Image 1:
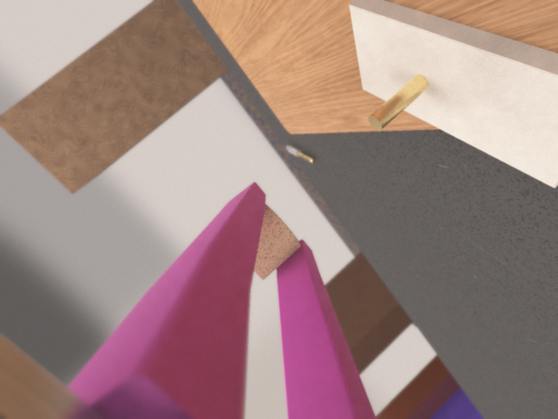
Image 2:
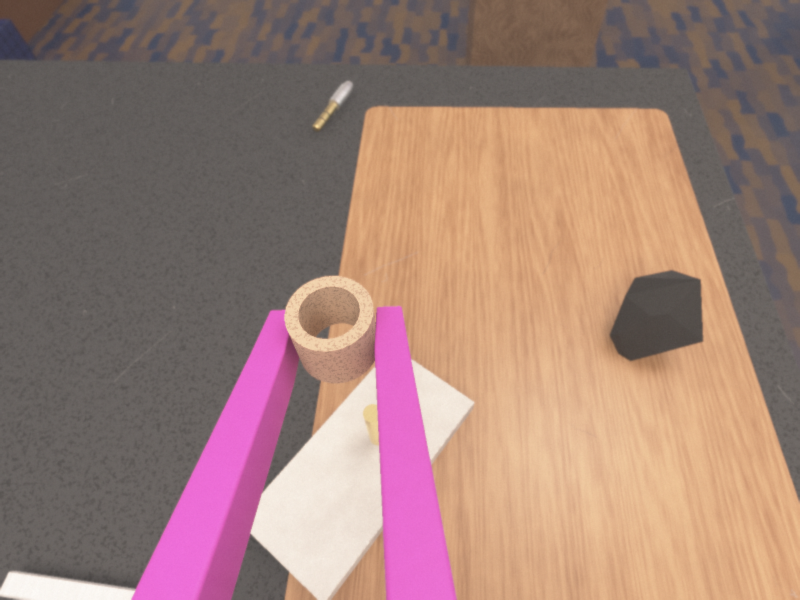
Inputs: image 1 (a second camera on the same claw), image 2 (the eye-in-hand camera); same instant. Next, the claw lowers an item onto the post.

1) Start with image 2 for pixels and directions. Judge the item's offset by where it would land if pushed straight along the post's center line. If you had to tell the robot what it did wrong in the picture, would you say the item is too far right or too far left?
I'd say it's too far left.
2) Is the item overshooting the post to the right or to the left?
left
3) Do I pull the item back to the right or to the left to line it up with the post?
right
